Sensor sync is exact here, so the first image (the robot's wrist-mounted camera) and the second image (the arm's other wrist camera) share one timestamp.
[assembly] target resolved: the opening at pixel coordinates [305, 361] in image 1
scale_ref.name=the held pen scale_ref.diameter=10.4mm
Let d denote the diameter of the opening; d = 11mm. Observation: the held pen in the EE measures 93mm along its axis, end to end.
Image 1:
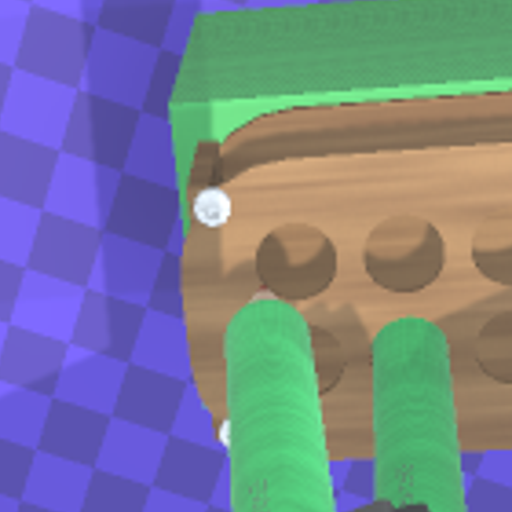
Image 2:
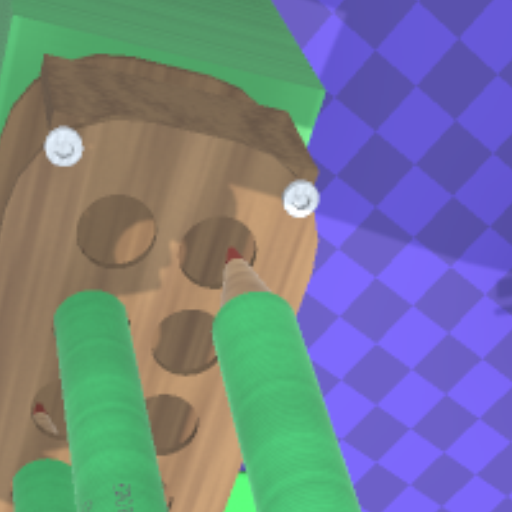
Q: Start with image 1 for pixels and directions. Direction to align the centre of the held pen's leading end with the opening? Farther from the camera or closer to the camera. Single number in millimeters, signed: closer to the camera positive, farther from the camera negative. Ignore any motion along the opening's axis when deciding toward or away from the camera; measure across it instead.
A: -12.9
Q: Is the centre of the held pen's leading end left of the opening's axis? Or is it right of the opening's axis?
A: Left
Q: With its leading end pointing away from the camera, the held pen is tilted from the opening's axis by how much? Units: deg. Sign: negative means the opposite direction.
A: 1.4
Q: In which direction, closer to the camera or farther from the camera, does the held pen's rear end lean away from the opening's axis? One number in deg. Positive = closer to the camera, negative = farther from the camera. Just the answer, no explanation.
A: 1.4
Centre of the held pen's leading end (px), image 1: (263, 289)
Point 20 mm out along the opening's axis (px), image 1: (301, 421)
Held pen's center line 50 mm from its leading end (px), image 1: (277, 443)
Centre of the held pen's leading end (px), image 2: (231, 250)
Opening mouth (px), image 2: (116, 232)
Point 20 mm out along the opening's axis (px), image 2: (132, 303)
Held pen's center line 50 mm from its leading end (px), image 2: (303, 495)
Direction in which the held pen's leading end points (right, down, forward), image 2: [-0.12, -0.66, 0.74]
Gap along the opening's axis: 7.9 mm
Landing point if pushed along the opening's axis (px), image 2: (221, 224)
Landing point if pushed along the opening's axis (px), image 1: (265, 268)
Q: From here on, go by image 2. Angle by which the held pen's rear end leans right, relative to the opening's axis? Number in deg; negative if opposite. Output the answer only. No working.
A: -1.5
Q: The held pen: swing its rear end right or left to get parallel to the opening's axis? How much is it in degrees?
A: Right, 1.5°
